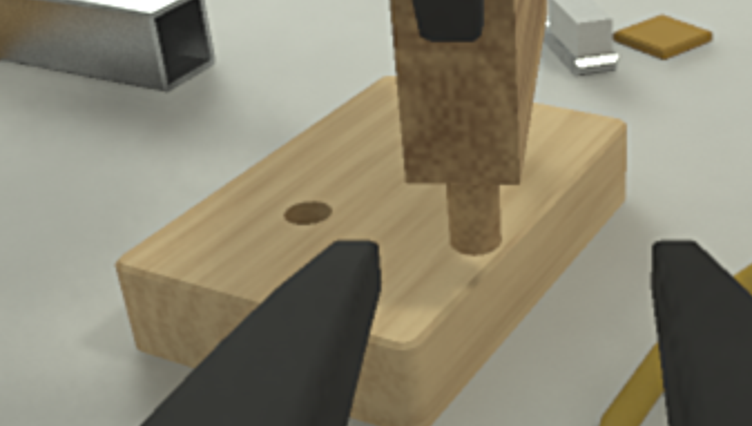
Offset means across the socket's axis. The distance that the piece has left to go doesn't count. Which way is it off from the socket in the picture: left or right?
Right

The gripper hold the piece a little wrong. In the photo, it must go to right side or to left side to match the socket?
Left side

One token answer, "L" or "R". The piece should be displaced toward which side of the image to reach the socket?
L

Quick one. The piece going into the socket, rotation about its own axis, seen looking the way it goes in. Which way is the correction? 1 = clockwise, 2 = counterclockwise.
1

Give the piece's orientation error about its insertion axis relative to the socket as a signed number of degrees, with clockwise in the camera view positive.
-22.4°

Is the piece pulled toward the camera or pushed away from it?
pulled

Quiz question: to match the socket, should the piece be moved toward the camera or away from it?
Away from it
